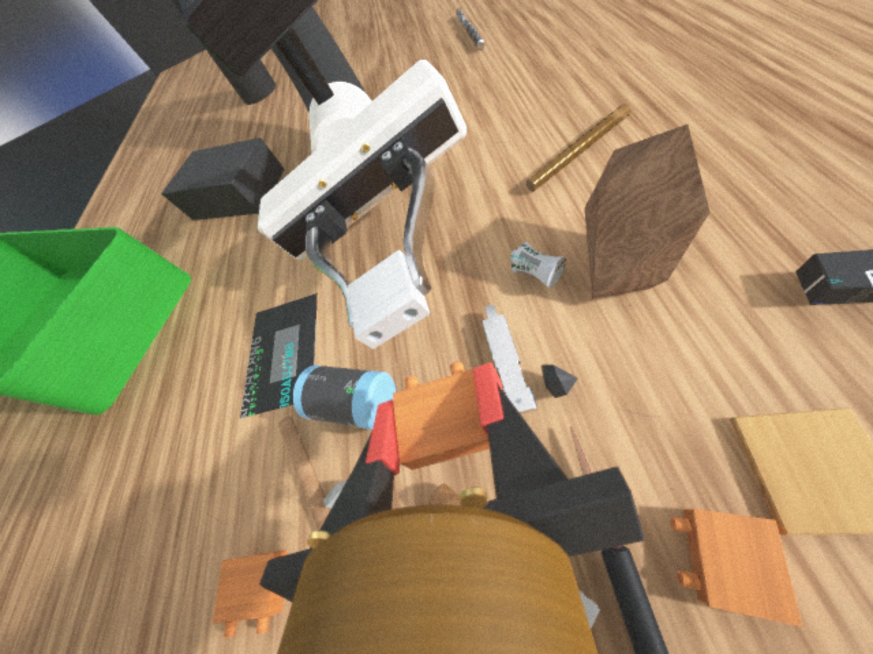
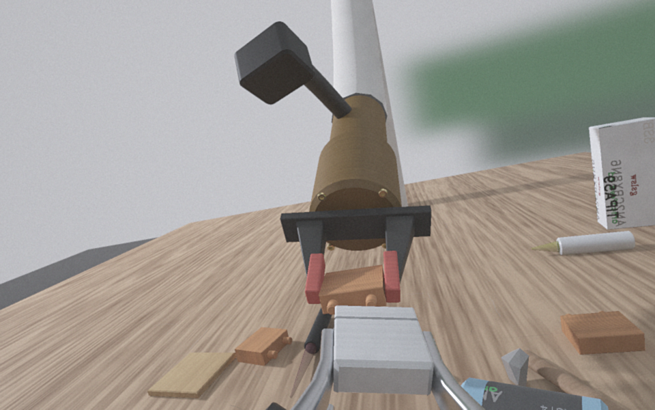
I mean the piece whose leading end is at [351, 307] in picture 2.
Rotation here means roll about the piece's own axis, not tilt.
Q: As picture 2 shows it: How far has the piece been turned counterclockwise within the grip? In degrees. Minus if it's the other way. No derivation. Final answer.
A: 7.2
